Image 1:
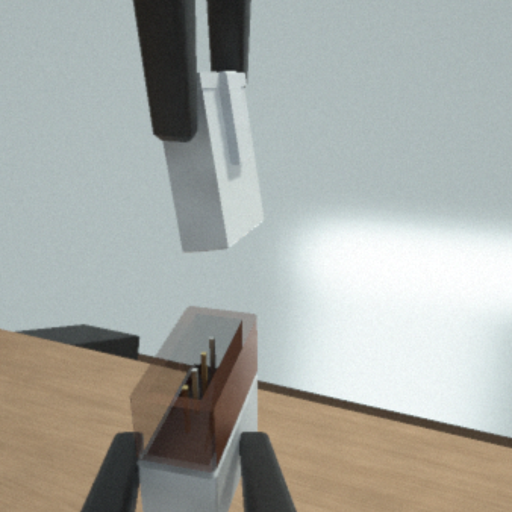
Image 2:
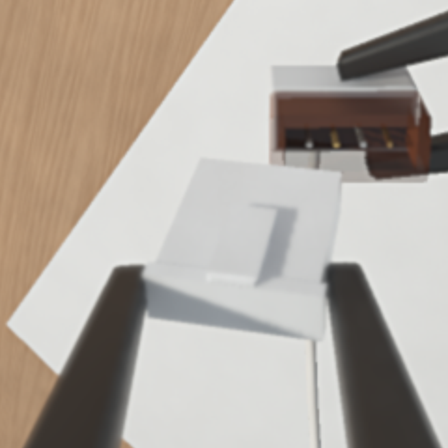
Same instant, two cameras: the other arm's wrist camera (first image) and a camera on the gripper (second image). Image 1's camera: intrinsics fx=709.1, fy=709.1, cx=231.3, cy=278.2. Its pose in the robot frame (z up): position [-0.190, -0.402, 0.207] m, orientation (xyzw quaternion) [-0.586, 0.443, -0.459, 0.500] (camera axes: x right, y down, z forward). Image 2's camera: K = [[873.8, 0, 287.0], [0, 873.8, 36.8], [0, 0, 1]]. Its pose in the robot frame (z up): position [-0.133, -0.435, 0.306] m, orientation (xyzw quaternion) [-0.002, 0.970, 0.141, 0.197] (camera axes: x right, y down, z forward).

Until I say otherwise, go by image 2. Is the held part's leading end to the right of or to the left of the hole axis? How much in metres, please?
Left, 0.0123 m
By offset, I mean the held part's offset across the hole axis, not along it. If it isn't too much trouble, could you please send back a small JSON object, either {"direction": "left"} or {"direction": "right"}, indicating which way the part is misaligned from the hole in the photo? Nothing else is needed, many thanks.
{"direction": "left"}
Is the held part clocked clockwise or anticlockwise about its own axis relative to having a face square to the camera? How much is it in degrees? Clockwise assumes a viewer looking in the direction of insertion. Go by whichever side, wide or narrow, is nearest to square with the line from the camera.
Anticlockwise, 14 degrees
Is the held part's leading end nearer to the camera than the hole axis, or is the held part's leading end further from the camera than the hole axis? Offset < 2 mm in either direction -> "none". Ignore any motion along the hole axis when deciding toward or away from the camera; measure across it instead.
Nearer
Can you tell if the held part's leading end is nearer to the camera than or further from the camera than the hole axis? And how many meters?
Nearer, 0.0029 m
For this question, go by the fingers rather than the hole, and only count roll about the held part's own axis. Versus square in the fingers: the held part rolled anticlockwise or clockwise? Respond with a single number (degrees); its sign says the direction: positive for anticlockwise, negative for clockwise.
1
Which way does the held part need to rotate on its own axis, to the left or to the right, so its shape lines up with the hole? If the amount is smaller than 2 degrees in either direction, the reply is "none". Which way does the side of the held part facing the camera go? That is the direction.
none
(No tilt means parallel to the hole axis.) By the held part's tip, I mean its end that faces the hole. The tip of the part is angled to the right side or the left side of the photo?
It is angled to the right side.
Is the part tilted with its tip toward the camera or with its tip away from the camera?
It's tilted 10° with its tip toward the camera.
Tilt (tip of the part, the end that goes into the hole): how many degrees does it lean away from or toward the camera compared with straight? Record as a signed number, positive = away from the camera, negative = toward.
-10°
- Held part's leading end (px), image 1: [226, 236]
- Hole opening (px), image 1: [198, 352]
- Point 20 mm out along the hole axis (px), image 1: [191, 225]
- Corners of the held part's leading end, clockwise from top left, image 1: [182, 254], [225, 225], [264, 221], [228, 249]
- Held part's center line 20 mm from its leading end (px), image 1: [204, 100]
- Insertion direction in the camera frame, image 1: [0.02, 0.88, 0.47]
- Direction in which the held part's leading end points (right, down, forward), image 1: [0.16, 0.96, 0.23]
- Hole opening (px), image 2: [350, 149]
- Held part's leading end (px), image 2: [271, 182]
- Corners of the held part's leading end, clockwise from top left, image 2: [201, 156], [342, 171], [341, 209], [203, 193]
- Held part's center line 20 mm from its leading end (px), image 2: [239, 287]
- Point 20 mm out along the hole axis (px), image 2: [367, 213]
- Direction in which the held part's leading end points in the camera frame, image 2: [0.17, -0.48, 0.86]
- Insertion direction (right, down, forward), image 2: [-0.04, -0.30, 0.95]
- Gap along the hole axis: 0.0128 m
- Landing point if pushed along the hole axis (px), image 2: [269, 144]
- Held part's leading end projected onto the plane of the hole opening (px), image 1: [228, 309]
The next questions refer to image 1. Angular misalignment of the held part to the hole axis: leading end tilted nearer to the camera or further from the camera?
Nearer
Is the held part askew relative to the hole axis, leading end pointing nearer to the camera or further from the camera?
Nearer
